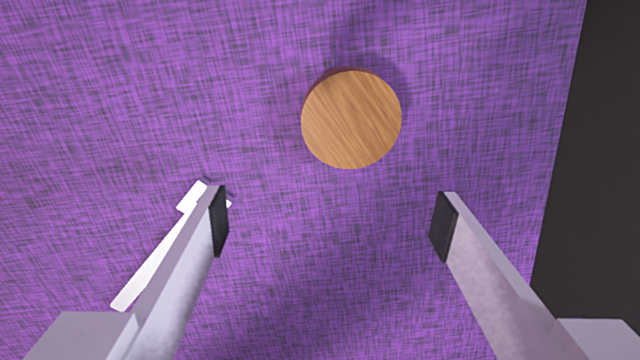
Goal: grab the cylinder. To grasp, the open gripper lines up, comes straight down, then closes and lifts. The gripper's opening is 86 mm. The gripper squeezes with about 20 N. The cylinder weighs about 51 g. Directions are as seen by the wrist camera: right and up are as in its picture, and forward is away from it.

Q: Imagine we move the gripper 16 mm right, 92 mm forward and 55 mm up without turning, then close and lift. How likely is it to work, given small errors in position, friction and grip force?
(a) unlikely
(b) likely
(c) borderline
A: b

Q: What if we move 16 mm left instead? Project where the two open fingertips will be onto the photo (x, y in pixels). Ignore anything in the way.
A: (190, 208) and (395, 213)

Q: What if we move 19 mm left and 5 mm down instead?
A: (181, 220) and (387, 225)

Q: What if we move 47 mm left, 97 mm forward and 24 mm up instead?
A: (198, 162) and (320, 165)

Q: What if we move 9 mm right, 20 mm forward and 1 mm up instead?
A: (258, 202) and (437, 207)
